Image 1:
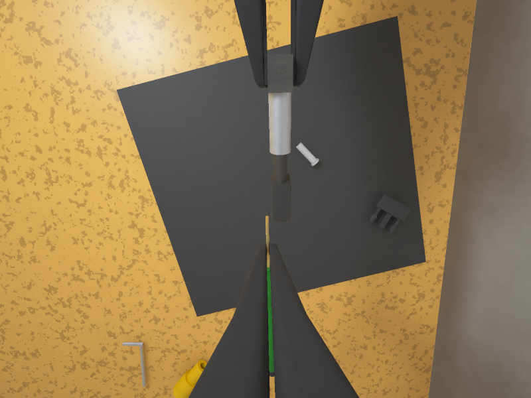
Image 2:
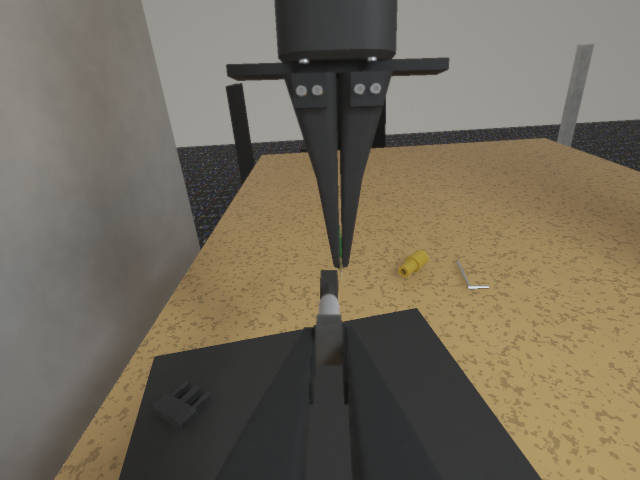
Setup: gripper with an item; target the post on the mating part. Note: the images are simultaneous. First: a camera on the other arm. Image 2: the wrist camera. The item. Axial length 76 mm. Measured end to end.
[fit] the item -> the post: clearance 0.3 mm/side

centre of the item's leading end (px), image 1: (280, 214)
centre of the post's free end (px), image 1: (266, 219)
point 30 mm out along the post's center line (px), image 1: (265, 166)
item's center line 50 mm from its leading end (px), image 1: (280, 120)
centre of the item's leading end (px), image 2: (329, 282)
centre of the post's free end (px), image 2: (341, 277)
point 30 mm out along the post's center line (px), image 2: (343, 297)
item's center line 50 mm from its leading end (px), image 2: (329, 318)
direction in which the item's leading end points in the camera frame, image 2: [0.00, -0.23, 0.97]
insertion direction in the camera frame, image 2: [0.00, -0.25, 0.97]
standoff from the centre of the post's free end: 2 mm
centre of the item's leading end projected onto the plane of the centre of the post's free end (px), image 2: (329, 281)
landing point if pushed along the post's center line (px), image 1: (280, 216)

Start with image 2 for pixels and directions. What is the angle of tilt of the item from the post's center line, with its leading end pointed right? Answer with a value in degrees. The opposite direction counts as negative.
0

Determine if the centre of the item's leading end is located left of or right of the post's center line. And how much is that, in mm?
left, 8 mm

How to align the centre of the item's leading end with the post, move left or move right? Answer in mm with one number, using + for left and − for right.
-8

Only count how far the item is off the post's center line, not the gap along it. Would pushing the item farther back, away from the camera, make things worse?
Yes

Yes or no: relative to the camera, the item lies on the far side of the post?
Yes

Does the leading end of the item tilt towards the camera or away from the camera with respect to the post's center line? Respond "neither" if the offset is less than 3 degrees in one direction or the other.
neither

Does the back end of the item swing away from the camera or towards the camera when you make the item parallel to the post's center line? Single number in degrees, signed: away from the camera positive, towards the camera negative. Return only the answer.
1

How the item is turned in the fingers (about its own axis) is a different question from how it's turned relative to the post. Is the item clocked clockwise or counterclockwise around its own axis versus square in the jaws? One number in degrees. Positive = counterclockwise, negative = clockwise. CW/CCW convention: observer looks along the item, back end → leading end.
0
